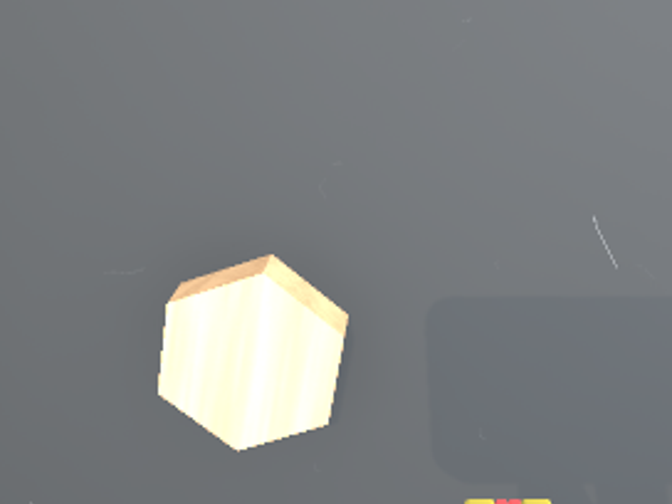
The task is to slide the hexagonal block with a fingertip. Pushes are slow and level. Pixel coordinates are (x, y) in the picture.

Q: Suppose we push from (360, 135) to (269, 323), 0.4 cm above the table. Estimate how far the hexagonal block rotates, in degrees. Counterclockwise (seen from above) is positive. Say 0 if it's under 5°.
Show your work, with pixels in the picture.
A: In the picture, it goes mostly down.
The center of mass is at (254, 353). Projected to the push's height, it's at (256, 349).
The push's line passes through the center of mass.
Pushing down, through the center of mass, slides it with almost no turn.
Answer: 0
